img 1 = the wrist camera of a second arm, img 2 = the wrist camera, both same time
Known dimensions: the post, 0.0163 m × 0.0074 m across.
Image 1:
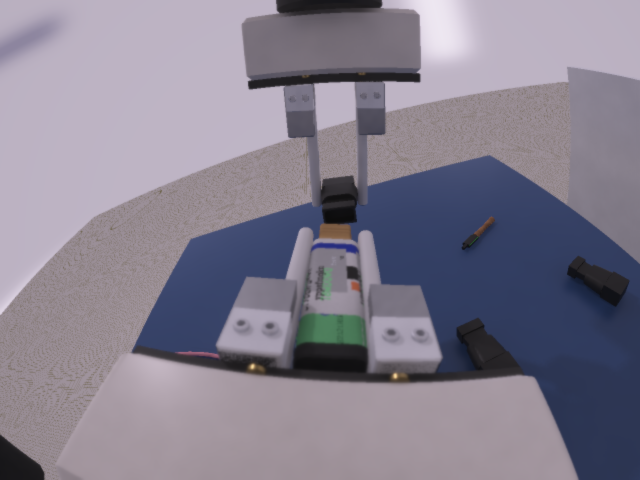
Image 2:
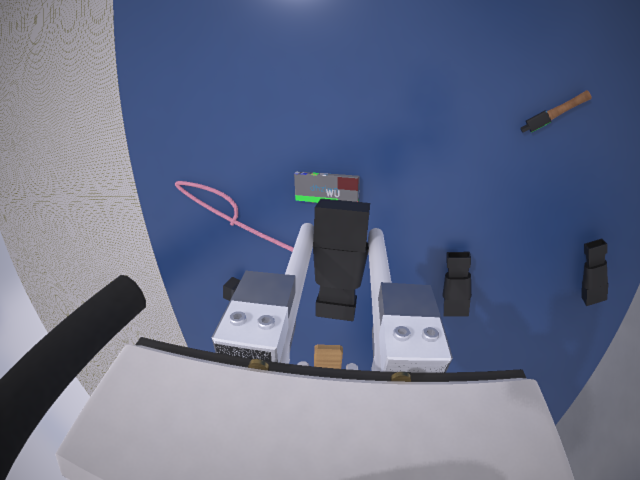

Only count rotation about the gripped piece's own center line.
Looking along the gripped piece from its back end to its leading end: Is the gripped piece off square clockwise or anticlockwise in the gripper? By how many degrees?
clockwise, 5 deg
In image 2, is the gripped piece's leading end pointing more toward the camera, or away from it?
away
